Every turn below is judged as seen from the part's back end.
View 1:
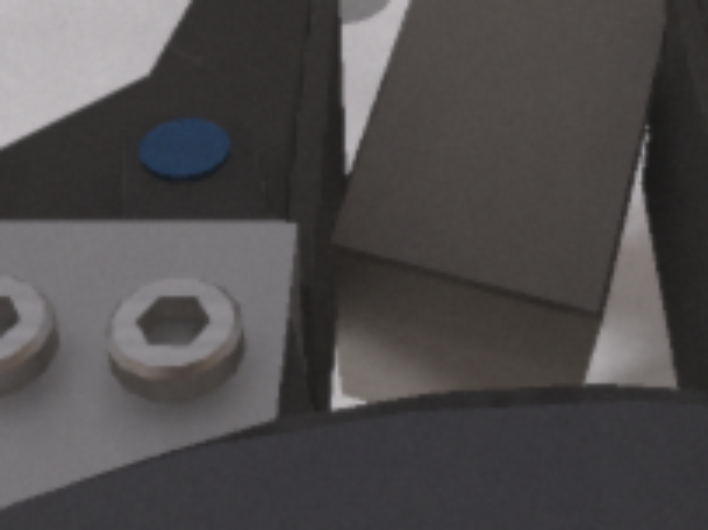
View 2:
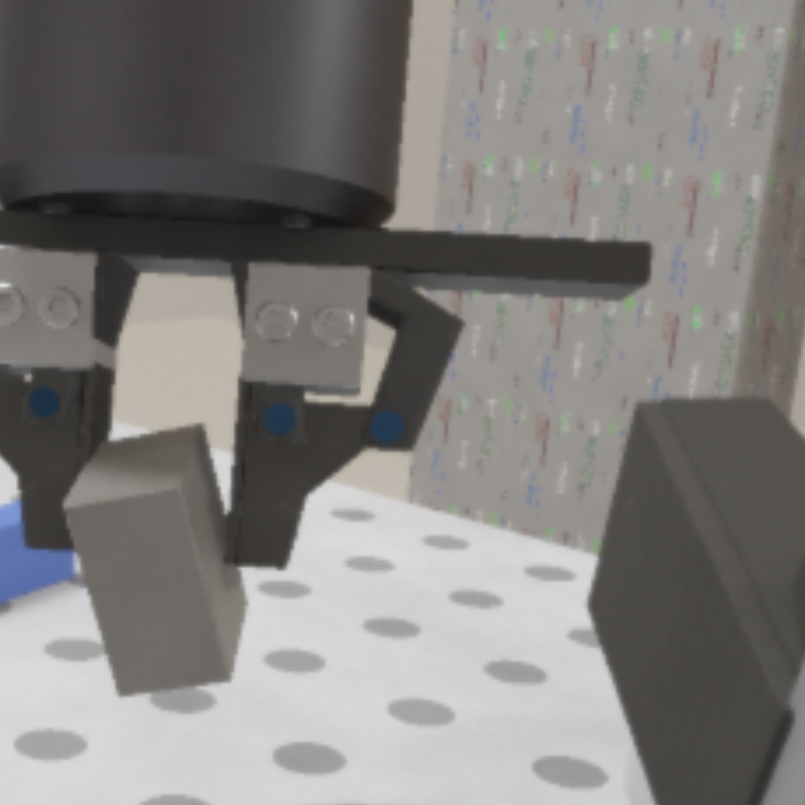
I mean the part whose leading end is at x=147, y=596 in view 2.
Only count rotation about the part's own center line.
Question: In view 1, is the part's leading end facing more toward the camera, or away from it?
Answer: Away
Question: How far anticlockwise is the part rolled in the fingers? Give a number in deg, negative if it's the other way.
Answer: -15
